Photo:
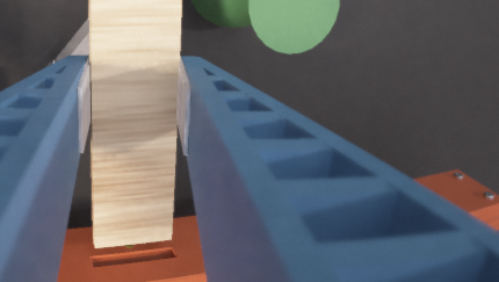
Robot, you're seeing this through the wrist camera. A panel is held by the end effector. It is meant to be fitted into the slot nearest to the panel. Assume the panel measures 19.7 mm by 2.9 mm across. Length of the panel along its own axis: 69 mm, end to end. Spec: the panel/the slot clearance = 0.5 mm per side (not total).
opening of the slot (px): (133, 257)
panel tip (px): (132, 241)
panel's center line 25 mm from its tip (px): (133, 152)
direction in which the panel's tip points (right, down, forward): [-0.02, 0.96, 0.29]
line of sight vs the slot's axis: 54°
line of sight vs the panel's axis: 56°
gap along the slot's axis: 2.2 mm
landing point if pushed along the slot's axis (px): (132, 248)

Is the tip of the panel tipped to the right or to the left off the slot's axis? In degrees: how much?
0°

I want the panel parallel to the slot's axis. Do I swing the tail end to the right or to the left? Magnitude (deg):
0°

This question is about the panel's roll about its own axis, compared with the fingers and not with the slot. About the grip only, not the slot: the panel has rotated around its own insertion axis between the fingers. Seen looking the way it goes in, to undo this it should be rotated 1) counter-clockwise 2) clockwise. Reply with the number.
2

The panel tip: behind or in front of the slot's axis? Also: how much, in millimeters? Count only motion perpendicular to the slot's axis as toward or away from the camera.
3.8 mm behind

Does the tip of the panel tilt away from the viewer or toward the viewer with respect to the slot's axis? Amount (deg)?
0°

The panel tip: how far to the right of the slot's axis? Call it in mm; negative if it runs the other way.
-0.3
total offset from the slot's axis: 3.9 mm
